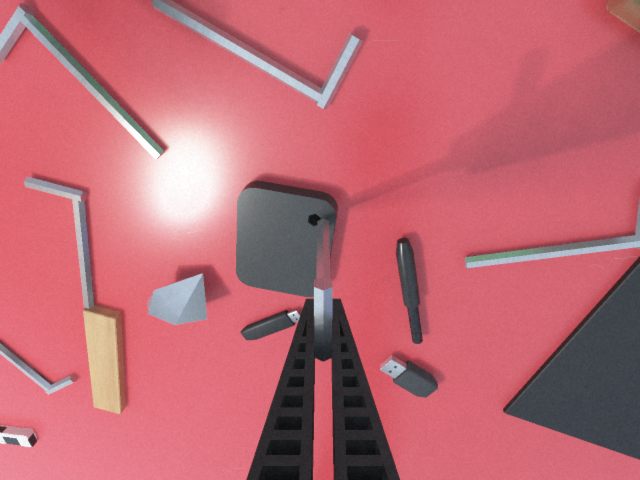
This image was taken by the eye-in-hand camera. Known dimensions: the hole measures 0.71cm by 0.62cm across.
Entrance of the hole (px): [314, 220]
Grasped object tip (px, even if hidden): [323, 223]
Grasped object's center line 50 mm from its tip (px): [323, 286]
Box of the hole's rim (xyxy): [308, 214, 320, 225]
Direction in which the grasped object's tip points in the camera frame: [0.00, -0.56, 0.83]
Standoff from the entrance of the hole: 2.0 mm
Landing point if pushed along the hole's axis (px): [323, 221]
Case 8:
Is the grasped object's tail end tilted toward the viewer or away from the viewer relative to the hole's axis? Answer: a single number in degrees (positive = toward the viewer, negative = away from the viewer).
-1
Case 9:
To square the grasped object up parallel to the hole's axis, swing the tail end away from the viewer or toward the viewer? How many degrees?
Toward, 1°
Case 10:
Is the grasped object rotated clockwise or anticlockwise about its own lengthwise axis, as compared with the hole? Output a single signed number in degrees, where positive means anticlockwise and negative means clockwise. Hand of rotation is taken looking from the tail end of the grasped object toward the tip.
7
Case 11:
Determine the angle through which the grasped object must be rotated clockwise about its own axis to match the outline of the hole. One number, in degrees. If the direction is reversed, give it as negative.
7
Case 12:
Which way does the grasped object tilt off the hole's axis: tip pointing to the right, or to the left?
Left
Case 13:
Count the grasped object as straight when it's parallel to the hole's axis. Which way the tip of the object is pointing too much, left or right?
It points too much to the left.
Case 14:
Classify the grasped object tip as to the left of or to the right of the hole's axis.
Right
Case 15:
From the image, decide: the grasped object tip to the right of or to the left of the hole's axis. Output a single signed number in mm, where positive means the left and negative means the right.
-4.8
